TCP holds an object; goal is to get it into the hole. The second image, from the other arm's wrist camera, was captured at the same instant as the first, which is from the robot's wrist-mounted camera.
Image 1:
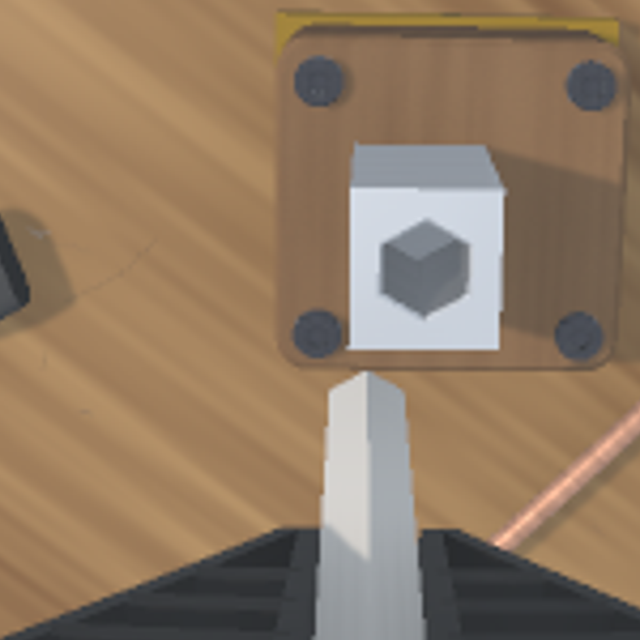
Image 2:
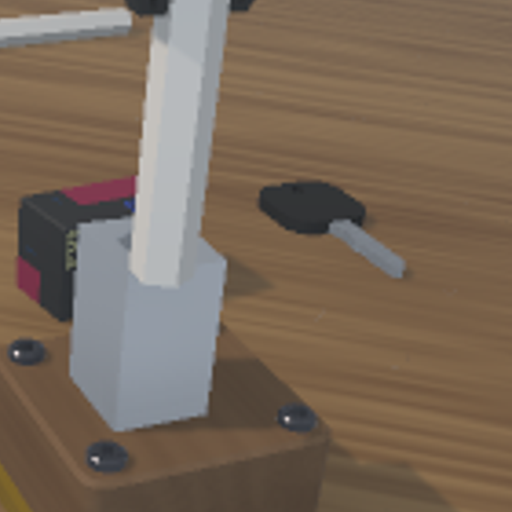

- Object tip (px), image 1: (366, 410)
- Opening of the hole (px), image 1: (425, 270)
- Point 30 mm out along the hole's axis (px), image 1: (437, 358)
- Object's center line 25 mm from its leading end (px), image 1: (367, 504)
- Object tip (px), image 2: (161, 273)
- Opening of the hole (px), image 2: (151, 241)
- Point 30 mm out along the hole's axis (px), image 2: (171, 48)
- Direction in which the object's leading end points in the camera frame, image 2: [-0.10, 0.84, 0.53]
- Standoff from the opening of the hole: 2.9 mm
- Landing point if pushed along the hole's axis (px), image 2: (159, 291)
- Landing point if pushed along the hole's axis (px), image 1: (366, 401)

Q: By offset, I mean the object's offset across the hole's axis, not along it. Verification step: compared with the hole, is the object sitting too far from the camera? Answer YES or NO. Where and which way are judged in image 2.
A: NO

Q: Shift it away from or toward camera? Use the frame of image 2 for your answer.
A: Away

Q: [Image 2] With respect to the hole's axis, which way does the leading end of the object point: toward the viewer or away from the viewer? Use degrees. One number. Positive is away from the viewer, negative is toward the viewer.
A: 0

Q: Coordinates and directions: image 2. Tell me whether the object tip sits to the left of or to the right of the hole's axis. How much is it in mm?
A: 1.9 mm right

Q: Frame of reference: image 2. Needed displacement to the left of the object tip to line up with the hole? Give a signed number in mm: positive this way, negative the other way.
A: 1.9
